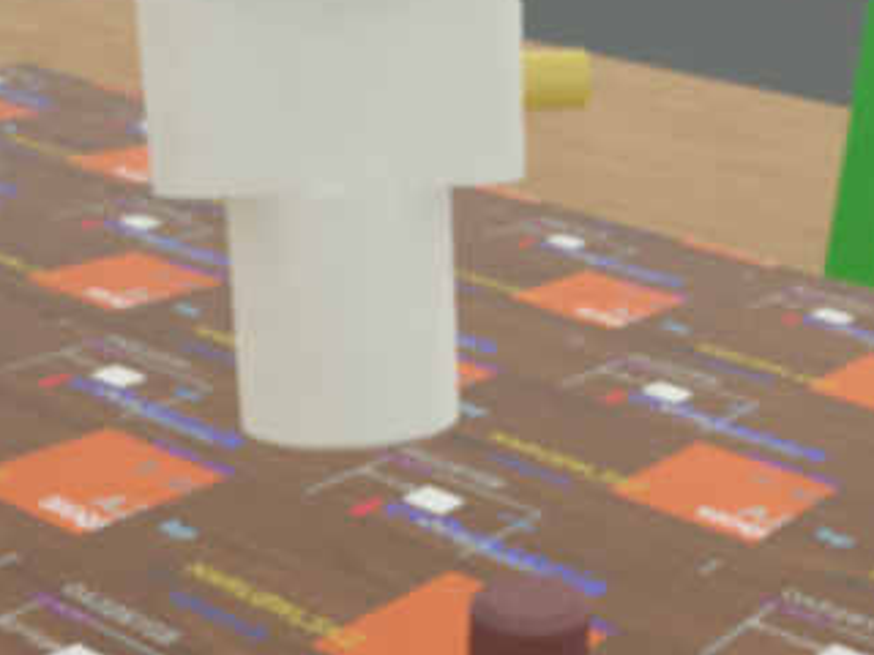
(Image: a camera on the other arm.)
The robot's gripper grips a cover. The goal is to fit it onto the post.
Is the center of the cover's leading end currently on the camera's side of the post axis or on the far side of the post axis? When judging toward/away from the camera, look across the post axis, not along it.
Far side

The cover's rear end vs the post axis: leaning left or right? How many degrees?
Left, 3 degrees

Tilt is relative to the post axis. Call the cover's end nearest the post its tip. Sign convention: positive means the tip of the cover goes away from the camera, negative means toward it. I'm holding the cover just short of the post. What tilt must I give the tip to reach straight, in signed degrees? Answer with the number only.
8

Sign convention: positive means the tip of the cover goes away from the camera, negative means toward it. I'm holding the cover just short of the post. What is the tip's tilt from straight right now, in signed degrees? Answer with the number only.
-8
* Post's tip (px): [530, 594]
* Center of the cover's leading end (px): [350, 423]
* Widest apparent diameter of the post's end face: 98 px
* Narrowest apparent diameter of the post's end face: 46 px
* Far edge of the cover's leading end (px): [357, 398]
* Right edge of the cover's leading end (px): [457, 419]
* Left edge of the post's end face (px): [481, 593]
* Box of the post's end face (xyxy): [481, 571, 579, 618]
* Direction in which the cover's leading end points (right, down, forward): [0.02, 0.96, 0.28]
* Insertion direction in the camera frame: [-0.03, 0.91, 0.41]
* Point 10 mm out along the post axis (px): [536, 445]

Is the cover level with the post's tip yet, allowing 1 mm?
No
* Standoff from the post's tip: 10 mm
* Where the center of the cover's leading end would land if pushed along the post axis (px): [352, 569]
